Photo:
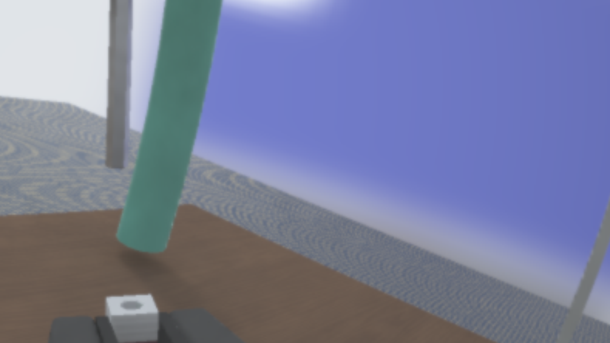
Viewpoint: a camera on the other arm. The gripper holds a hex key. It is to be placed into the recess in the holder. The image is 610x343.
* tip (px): [116, 166]

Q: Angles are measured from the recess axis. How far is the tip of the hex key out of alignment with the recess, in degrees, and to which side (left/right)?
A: 2 degrees, left

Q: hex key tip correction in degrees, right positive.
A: 2
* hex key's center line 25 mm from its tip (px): [121, 9]
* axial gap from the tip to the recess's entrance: 25.6 mm

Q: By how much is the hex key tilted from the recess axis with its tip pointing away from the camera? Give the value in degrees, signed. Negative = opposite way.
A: 0

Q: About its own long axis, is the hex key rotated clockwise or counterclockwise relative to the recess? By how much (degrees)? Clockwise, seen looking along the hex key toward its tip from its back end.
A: Can't tell exactly from this view: somewhere between 27 deg clockwise and 4 deg counterclockwise. I'd look again from closer, or from another side.

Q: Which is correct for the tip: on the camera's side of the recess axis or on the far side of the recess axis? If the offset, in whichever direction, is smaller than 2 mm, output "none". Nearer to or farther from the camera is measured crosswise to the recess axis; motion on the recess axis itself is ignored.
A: camera's side

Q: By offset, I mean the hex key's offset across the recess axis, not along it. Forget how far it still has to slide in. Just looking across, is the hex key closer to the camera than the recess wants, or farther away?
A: closer
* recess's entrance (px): [131, 304]
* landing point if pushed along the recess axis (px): [116, 311]
